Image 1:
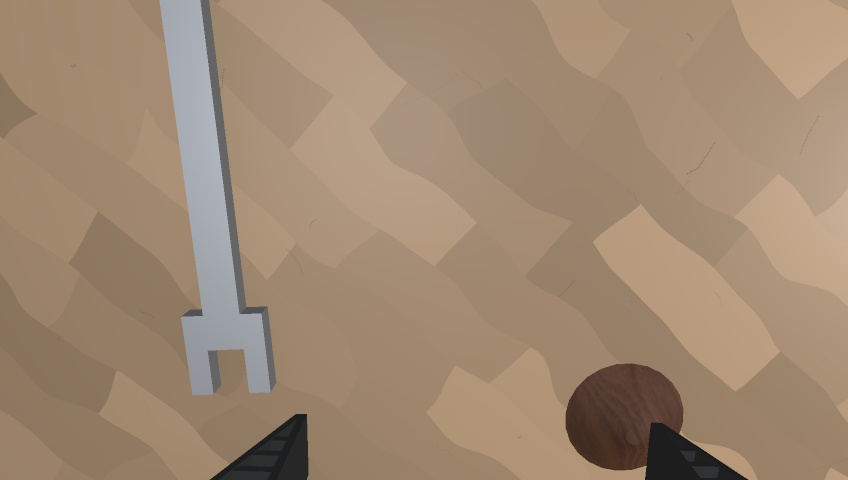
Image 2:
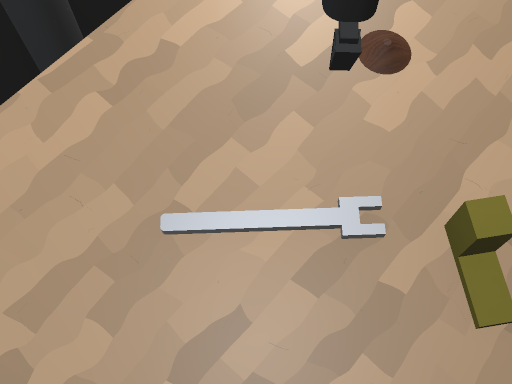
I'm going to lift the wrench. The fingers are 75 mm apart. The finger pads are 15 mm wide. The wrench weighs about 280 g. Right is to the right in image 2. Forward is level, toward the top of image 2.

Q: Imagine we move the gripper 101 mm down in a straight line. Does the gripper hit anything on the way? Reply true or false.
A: false
